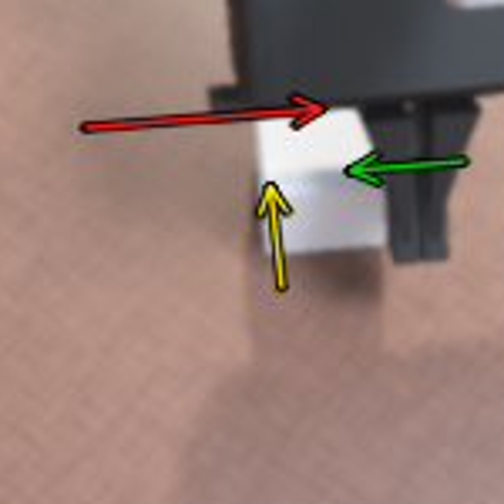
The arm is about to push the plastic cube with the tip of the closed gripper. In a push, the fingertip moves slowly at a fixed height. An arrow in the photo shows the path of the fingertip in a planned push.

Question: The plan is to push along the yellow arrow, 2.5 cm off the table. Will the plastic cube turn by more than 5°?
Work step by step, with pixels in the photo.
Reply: The push goes from (281, 287) to (270, 186).
In the photo, it goes mostly up.
The center of mass is at (320, 168). Projected to the push's height, it's at (321, 154).
The push's line passes left of the center of mass.
Pushing up, left of the center of mass, turns it clockwise.
Answer: Yes
